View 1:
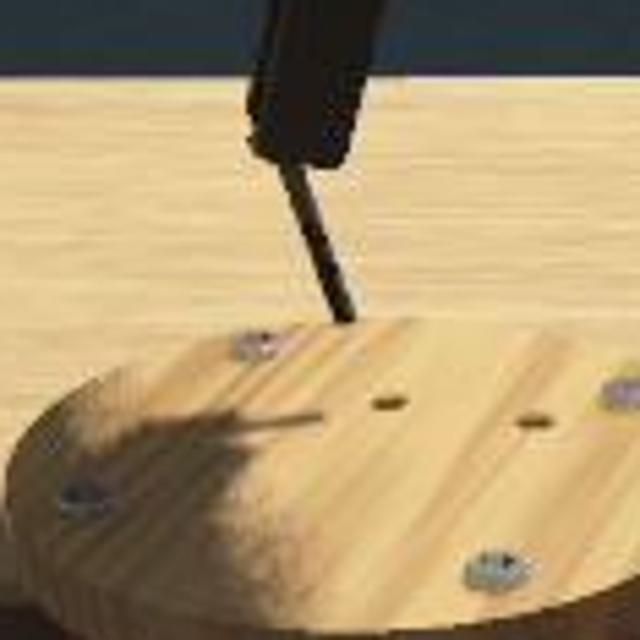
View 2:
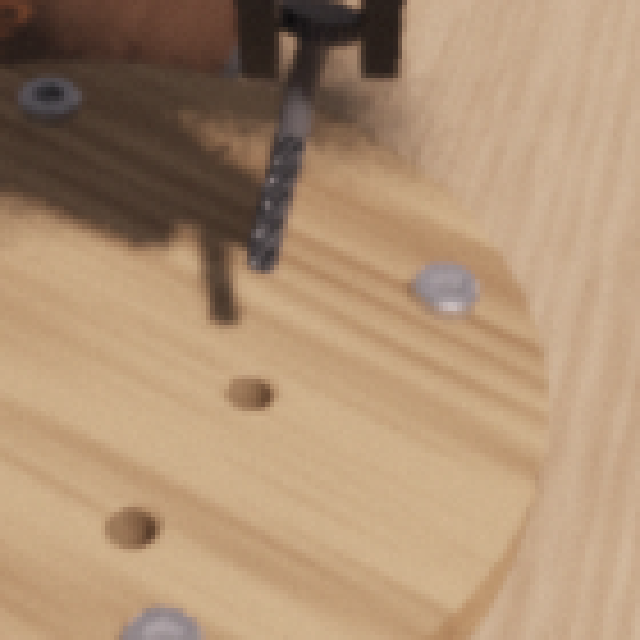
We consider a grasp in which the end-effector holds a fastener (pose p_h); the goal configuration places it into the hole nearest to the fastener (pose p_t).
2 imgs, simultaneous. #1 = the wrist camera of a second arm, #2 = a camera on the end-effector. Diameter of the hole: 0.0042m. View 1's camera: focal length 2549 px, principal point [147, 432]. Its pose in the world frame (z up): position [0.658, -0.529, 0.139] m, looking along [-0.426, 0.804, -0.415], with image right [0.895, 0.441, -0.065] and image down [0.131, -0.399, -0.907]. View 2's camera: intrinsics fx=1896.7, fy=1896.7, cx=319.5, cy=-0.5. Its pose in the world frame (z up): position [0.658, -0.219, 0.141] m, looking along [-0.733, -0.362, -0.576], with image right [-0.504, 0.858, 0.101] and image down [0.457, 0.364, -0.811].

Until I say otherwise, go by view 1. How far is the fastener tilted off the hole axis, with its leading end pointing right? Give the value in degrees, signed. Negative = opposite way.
17.4

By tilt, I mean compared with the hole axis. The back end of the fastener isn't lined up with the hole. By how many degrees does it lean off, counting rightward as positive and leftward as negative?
-17.4°

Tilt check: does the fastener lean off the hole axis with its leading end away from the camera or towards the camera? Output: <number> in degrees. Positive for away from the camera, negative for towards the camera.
-5.0

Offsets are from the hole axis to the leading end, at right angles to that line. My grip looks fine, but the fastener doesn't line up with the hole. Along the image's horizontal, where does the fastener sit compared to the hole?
To the left of it.
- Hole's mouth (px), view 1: [387, 401]
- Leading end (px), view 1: [346, 321]
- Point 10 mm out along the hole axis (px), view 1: [385, 322]
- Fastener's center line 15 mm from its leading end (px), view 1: [303, 204]
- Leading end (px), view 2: [260, 266]
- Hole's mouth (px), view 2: [249, 389]
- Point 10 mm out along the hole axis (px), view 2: [258, 308]
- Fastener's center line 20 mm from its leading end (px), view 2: [310, 56]
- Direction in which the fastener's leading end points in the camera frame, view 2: [-0.22, 0.93, 0.31]
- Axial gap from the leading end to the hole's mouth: 10.6 mm
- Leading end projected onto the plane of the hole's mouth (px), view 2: [250, 352]
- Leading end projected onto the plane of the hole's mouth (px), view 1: [349, 404]
